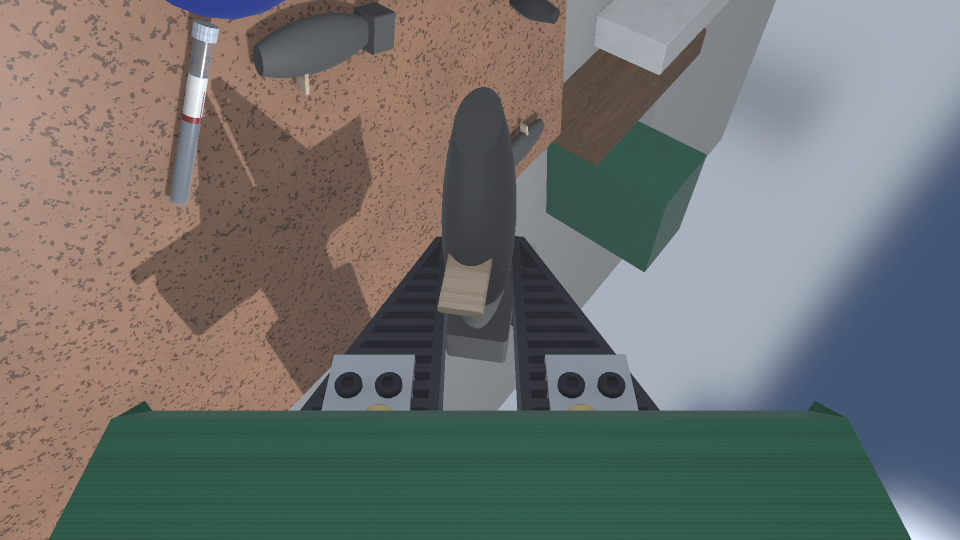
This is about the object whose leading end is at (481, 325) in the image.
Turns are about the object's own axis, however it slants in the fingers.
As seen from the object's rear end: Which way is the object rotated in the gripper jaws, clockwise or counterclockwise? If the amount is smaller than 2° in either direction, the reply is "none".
clockwise

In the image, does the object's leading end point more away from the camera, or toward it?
away

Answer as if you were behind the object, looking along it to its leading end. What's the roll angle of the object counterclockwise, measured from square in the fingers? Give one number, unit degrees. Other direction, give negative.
-9
